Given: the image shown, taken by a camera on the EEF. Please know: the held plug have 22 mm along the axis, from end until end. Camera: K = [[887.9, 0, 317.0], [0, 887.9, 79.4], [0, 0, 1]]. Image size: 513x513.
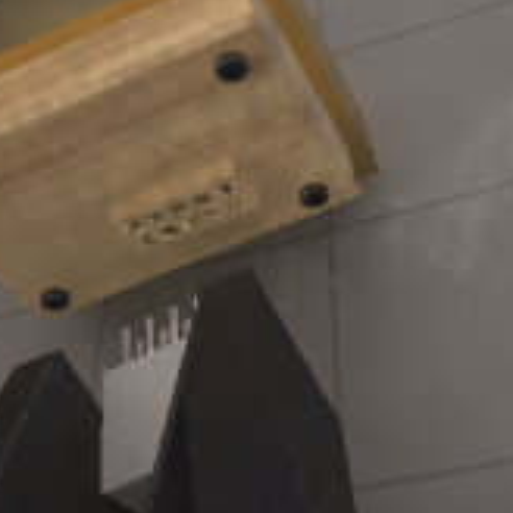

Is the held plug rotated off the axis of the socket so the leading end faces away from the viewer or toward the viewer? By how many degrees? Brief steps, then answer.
If it were straight, the held plug would be seen about 55° from end-on
It's seen about 55° from end-on
Its back end leans 55 - 55 = 0°
Final answer: 0°

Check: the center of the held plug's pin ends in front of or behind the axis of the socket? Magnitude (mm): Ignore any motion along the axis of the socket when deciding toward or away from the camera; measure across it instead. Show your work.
Leading end at [182, 316], socket at [185, 215]
Gap along the axis ≈ 13.1 mm
Pushed straight in, it lands at [177, 238]
Its miss has a component of 21.4 px away from the viewer
Scale that way ≈ 4.68 px/mm
Offset = 21.4 / 4.68 = 4.6 mm
Final answer: behind, 4.6 mm

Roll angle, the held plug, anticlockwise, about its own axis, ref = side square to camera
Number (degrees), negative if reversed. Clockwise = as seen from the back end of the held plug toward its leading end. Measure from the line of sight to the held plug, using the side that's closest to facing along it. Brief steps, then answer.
Across its leading end, its midline runs from [132, 337] to [232, 294]
Square to the camera, that would run from [123, 322] to [239, 309]
So it's rolled about 28° anticlockwise
Final answer: 28
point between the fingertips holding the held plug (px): [179, 396]
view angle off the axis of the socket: 49°
